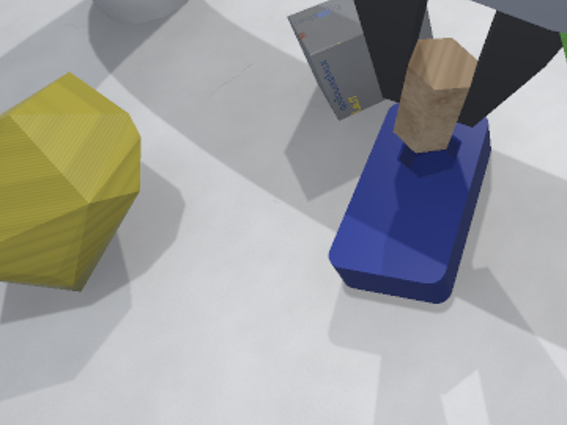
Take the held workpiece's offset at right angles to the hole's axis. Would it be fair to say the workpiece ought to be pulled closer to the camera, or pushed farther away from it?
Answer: pulled
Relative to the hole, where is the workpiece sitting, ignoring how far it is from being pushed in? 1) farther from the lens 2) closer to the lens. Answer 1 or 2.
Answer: 1
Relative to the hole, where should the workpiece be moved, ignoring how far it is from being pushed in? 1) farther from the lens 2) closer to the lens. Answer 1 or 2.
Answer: 2
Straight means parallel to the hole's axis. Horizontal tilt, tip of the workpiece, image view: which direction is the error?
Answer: Left
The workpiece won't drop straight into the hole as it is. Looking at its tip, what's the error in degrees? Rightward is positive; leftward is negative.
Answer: -17°
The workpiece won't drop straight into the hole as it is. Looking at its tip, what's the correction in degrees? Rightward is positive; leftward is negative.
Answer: +17°
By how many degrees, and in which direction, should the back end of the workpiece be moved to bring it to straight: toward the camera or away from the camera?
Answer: 8°, away from the camera
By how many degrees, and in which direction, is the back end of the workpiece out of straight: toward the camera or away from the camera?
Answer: 8°, toward the camera
